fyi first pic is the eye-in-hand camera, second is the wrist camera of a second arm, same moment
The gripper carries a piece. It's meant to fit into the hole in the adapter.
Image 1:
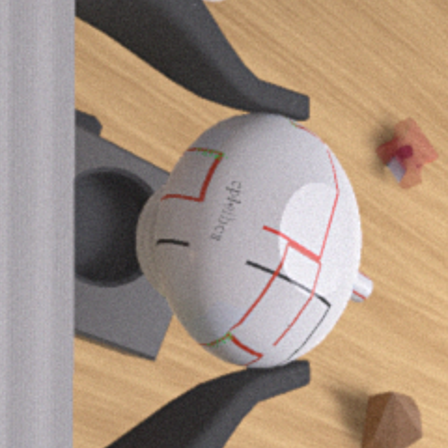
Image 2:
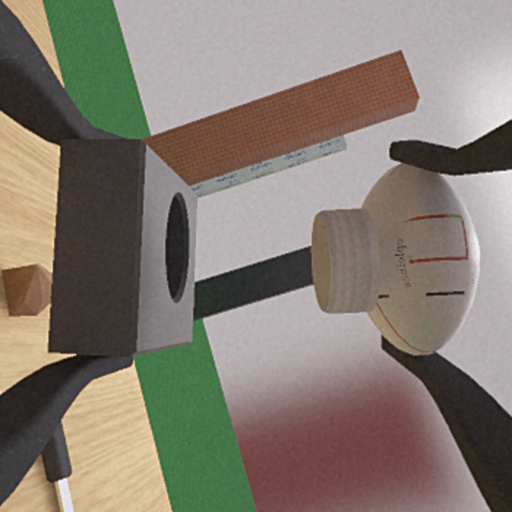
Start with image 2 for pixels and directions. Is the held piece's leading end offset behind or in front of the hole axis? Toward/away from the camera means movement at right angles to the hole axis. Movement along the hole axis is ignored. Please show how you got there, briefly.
Image 2: leading end at (320, 262), hole at (178, 247)
Image 1: leading end at (185, 240), hole at (109, 227)
Let g be the gap along the axis, d the offset away from image 2's camera, and s the offset downward in image 2
s ≈ 2.6 mm
In image 2 it looks 30.6 mm out along the axis: 0.98 g + 0.22 d = 30.6
In image 1 it looks 12.6 mm out along the axis: 0.41 g + 0.86 d - 0.32 s = 12.6
Solving: g = 31.0 mm, d = 0.8 mm
Answer: behind

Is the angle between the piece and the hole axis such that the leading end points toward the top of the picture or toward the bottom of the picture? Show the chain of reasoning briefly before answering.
Leading end at (320, 262)
30 mm back along its center line: (457, 255)
If it were straight, that would be at (466, 265)
The difference has a component of 9.2 px toward the top of the picture
At about 4.71 px/mm, that's 9.2 / 4.71 = 2.0 mm
Its tail end leans asin(2.0 / 30) = 4° that way, so its leading end points toward the bottom of the picture
Answer: down

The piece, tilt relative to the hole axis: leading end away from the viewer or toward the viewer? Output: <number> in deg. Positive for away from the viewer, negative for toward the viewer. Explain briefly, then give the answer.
If it were straight, the piece would be seen about 90° from end-on
It's seen about 101° from end-on
Its tail end leans 101 - 90 = 11° away from the viewer, so its leading end points toward the viewer
Answer: -11

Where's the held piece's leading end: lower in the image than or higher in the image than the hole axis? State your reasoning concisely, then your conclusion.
Leading end at (320, 262), hole at (178, 247)
Gap along the axis ≈ 31.2 mm
Pushed straight in, it lands at (179, 259)
Its miss has a component of 11.7 px toward the bottom of the picture
Scale that way ≈ 4.49 px/mm
Offset = 11.7 / 4.49 = 2.6 mm
Answer: lower

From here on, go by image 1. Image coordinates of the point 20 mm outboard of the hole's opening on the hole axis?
(156, 225)

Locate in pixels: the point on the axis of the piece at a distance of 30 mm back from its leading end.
(314, 239)

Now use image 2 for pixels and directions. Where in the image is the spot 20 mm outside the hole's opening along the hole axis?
(268, 249)

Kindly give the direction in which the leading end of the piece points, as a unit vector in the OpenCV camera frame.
[-1.00, 0.04, -0.03]

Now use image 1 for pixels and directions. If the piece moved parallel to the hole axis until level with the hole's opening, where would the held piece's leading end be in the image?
(109, 240)

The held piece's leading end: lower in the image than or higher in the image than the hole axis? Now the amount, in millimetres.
lower, 2.7 mm

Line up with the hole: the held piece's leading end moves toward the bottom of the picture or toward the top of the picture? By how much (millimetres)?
up, 2.7 mm

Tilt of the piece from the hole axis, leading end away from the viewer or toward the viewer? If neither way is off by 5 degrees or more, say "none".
toward

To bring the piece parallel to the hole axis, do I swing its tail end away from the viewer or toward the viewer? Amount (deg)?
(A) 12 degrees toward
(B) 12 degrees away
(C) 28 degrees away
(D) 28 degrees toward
A
